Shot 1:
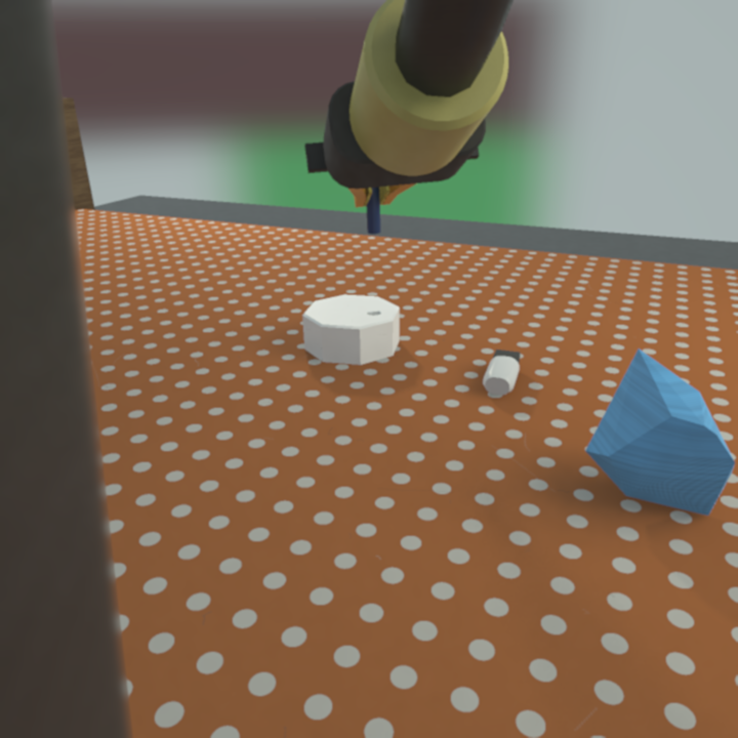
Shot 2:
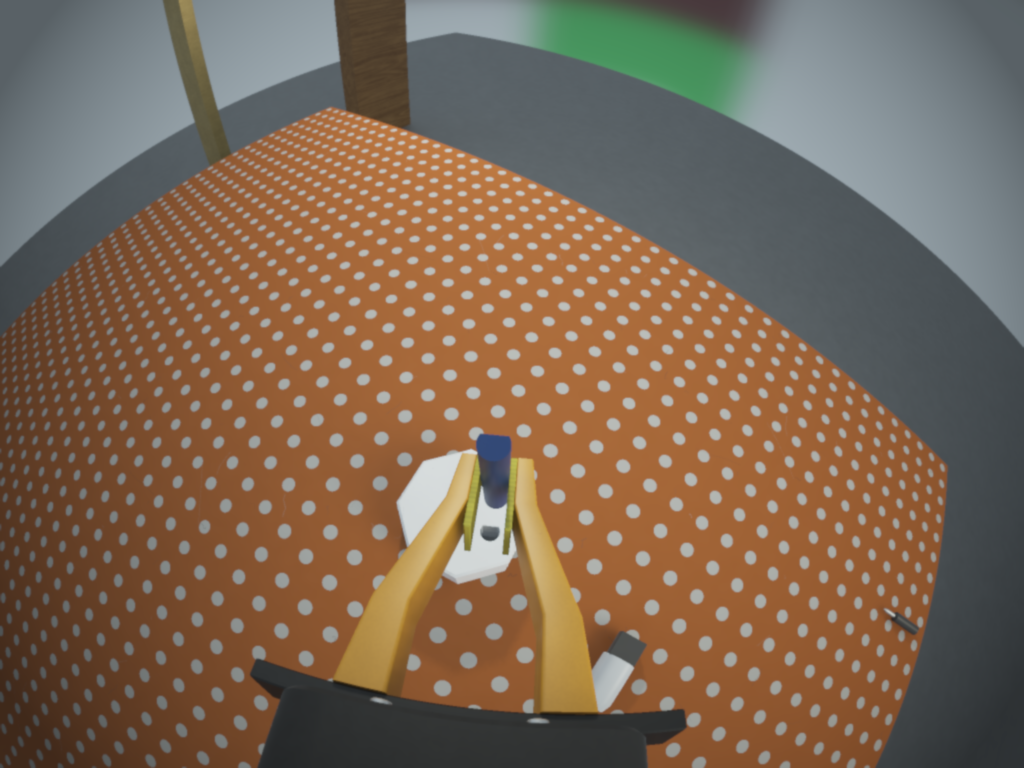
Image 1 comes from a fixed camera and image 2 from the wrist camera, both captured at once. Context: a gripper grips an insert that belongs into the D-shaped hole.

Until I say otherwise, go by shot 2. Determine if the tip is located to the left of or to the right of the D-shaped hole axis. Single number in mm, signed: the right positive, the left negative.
1

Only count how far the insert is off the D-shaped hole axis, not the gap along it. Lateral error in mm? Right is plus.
1 mm

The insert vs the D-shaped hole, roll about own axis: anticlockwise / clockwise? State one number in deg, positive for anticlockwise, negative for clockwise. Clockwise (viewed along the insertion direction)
0

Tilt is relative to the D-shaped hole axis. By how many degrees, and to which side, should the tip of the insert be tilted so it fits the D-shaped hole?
3° to the left

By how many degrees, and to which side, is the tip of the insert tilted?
3° to the right

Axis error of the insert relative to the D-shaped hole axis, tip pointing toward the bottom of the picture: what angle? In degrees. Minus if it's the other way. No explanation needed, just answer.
-4
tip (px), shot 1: (374, 231)
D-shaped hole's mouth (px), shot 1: (373, 312)
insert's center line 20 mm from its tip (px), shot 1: (373, 207)
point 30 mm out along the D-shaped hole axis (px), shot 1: (373, 278)
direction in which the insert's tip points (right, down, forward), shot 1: [0.04, 0.86, 0.50]
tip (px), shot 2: (496, 497)
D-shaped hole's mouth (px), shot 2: (489, 531)
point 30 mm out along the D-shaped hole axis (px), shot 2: (491, 519)
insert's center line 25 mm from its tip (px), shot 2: (495, 482)
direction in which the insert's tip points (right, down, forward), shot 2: [-0.02, 0.48, 0.88]
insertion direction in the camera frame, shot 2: [-0.07, 0.54, 0.84]
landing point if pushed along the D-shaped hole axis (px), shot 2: (491, 531)
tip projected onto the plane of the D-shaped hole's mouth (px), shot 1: (375, 312)
